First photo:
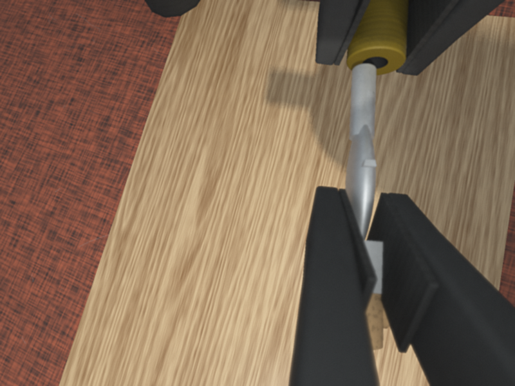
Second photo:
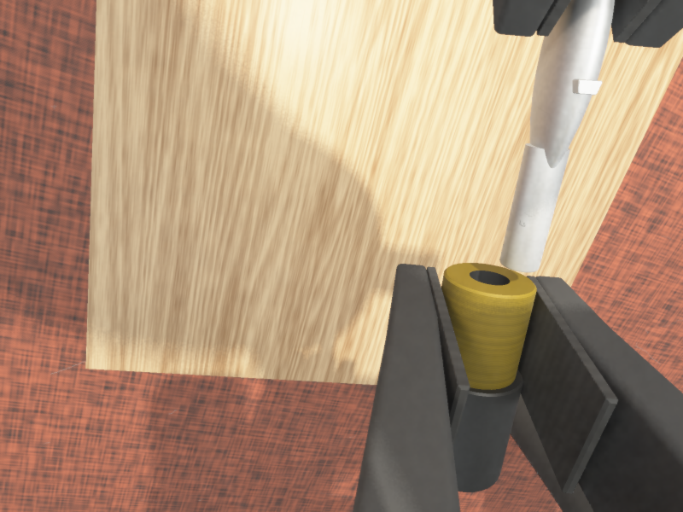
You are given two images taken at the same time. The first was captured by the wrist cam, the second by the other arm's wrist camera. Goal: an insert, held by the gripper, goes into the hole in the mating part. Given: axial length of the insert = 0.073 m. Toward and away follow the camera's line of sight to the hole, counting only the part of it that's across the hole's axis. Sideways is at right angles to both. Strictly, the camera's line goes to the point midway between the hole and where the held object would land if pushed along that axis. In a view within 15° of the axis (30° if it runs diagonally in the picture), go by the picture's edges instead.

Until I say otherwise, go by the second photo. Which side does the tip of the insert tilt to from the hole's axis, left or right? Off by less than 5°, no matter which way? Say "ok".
ok

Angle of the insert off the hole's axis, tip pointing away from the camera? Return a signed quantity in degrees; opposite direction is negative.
3

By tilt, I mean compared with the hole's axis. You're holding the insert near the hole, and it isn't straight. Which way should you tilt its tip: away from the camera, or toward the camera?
toward

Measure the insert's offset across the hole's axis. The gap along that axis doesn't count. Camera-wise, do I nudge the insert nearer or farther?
farther

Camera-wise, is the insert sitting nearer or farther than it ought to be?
nearer
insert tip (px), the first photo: (364, 69)
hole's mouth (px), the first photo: (375, 63)
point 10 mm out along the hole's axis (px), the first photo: (373, 95)
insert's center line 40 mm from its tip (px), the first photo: (358, 208)
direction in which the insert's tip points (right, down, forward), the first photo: [0.09, -0.98, 0.17]
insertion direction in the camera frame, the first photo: [0.10, -0.99, 0.11]
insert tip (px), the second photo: (518, 264)
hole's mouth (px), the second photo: (489, 277)
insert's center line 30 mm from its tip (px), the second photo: (563, 81)
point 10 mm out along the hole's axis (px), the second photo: (500, 224)
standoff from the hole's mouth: 3.6 mm
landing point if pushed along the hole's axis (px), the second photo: (514, 284)
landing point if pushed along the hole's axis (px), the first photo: (364, 57)

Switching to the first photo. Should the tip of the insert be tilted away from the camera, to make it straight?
No

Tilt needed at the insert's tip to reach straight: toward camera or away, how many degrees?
Toward, 3°
